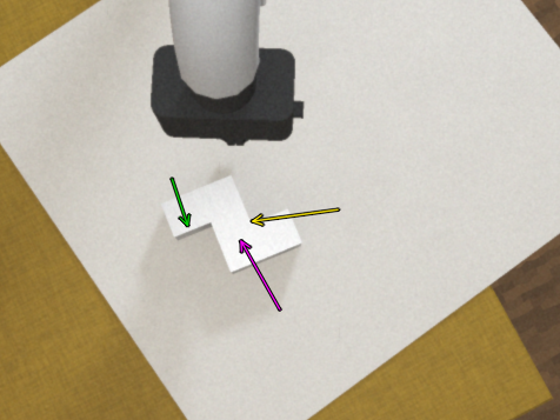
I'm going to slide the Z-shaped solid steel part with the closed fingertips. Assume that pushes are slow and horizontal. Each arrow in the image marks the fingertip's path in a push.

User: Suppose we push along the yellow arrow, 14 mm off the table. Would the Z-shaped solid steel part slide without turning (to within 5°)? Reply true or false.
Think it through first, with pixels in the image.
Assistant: The push goes from (338, 209) to (252, 221).
In the image, it goes mostly left.
The center of mass is at (231, 225).
The push's line passes through the center of mass.
Pushing left, through the center of mass, slides it with almost no turn.
Answer: true
